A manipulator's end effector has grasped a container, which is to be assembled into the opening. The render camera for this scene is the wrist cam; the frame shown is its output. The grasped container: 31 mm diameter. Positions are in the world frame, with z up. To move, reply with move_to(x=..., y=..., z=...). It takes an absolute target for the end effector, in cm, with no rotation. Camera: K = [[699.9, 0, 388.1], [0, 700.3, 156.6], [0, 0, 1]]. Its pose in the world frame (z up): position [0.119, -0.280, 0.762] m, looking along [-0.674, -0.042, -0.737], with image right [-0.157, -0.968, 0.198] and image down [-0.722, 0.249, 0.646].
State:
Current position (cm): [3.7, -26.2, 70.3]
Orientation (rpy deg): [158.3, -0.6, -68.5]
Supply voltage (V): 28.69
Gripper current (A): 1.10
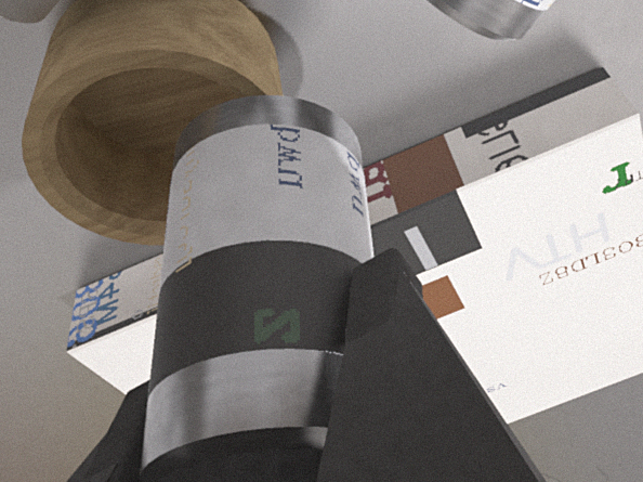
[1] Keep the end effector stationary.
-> move_to(x=3.7, y=-26.2, z=70.3)

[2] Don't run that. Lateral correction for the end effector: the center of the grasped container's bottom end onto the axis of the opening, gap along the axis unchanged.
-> move_to(x=3.8, y=-24.4, z=70.3)
